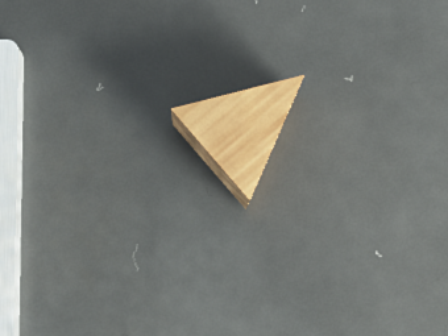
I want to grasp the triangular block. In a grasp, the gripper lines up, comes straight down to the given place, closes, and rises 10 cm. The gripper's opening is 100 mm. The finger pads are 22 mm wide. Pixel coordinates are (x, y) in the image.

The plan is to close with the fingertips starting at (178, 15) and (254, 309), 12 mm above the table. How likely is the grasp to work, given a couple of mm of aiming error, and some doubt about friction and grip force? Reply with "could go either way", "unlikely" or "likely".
likely
